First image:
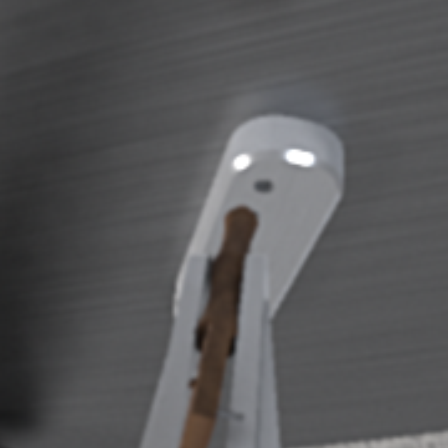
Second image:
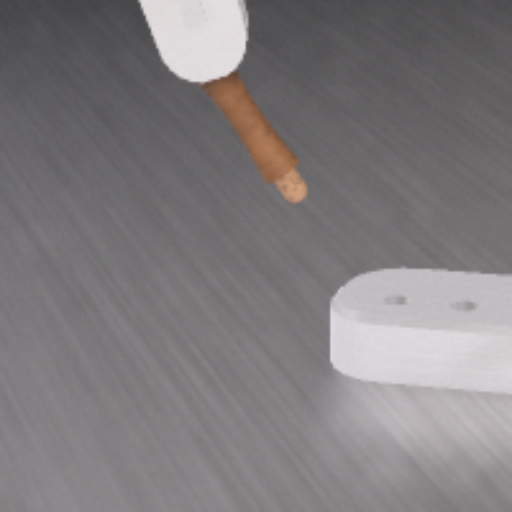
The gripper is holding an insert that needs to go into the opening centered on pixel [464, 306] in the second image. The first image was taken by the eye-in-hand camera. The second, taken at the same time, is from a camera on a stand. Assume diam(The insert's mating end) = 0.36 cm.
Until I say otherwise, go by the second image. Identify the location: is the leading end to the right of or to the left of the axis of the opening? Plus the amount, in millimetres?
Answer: left, 23.4 mm
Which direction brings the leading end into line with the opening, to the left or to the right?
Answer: right
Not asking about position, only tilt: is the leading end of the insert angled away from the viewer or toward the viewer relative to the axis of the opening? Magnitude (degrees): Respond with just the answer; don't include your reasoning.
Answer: away, 0.6 deg
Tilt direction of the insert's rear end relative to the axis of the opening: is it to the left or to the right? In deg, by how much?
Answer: left, 31.6 deg
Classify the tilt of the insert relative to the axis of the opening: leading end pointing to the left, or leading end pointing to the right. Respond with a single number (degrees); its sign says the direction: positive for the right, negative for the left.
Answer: 31.6
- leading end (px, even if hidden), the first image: [243, 212]
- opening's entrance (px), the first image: [250, 216]
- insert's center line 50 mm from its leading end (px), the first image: [210, 367]
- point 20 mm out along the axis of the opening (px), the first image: [245, 301]
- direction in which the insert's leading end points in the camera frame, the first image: [0.00, -0.36, 0.93]
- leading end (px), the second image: [299, 197]
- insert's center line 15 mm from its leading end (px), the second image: [242, 112]
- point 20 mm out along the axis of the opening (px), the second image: [464, 172]
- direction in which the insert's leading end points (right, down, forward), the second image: [0.52, 0.82, 0.23]
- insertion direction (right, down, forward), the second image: [-0.01, 0.98, 0.22]
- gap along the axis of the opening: 16.6 mm
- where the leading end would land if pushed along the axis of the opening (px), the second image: [301, 308]
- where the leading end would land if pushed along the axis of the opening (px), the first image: [248, 139]
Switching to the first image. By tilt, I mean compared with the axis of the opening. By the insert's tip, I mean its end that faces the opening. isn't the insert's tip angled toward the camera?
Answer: no
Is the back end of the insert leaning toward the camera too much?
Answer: Yes
